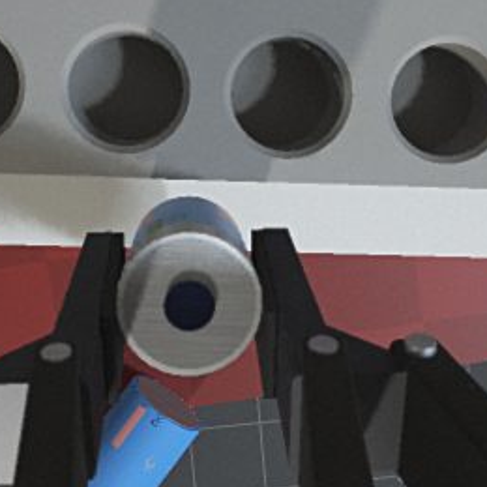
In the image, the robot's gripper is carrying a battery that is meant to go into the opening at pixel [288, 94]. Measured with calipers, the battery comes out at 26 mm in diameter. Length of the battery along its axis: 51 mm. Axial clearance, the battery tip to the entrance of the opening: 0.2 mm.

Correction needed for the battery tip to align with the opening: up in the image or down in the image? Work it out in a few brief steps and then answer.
Tip at (188, 250), opening at (288, 94)
Gap along the axis ≈ 0.2 mm
Pushed straight in, it lands at (188, 250)
Its miss has a component of 155.7 px down in the image
Scale that way ≈ 4.27 px/mm
Offset = 155.7 / 4.27 = 36.5 mm
So: Up
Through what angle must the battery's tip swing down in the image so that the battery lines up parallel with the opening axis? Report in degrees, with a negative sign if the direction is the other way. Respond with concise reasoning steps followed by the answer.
Tip at (188, 250)
50 mm back along its center line: (189, 305)
If it were straight, that would be at (189, 305)
The difference has a component of 0.0 px down in the image
At about 5.56 px/mm, that's 0.0 / 5.56 = 0.0 mm
Its rear end leans asin(0.0 / 50) = 0° that way
So: 0
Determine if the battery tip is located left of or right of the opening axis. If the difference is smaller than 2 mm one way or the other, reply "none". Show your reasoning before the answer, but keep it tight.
Tip at (188, 250), opening at (288, 94)
Gap along the axis ≈ 0.2 mm
Pushed straight in, it lands at (188, 250)
Its miss has a component of 99.9 px left
Scale that way ≈ 4.28 px/mm
Offset = 99.9 / 4.28 = 23.3 mm
So: Left
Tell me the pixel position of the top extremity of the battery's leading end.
(187, 195)
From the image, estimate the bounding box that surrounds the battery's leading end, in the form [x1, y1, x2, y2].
[133, 196, 243, 304]
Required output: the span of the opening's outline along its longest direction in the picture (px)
116 px
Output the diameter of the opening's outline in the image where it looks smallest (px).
113 px
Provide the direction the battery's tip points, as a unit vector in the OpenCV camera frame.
[-0.04, -0.11, 0.99]
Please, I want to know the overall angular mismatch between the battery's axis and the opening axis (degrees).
0°
